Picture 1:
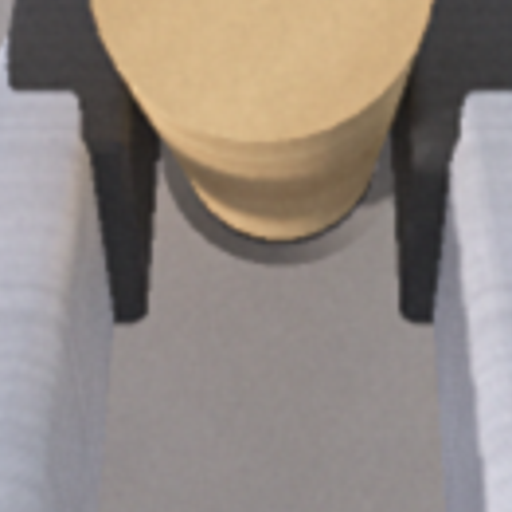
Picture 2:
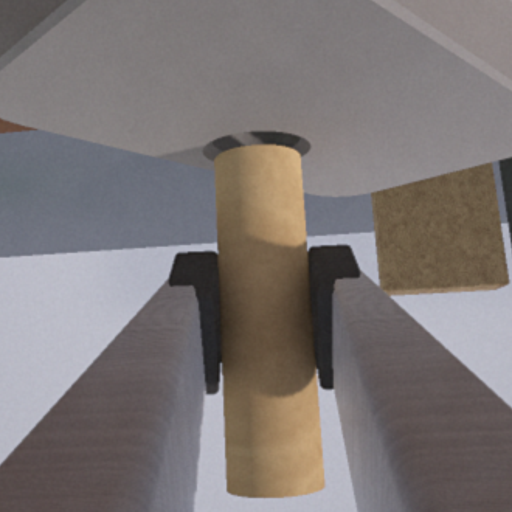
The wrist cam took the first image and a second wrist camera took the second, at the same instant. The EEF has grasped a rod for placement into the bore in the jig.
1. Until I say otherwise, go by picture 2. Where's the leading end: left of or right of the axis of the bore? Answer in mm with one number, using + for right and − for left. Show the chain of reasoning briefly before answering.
Leading end at (257, 159), bore at (256, 150)
Gap along the axis ≈ 1.8 mm
Pushed straight in, it lands at (256, 150)
Its miss has a component of 0.2 px right
Scale that way ≈ 5.26 px/mm
Offset = 0.2 / 5.26 = 0.0 mm
Final answer: 0.0
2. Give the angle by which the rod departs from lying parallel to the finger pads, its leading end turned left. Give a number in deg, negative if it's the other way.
0
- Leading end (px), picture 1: (280, 140)
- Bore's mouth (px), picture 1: (281, 144)
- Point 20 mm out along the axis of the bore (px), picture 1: (279, 103)
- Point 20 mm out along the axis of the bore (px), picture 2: (261, 254)
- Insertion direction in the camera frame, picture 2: [-0.04, -0.97, 0.25]
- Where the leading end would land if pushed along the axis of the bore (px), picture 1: (280, 143)
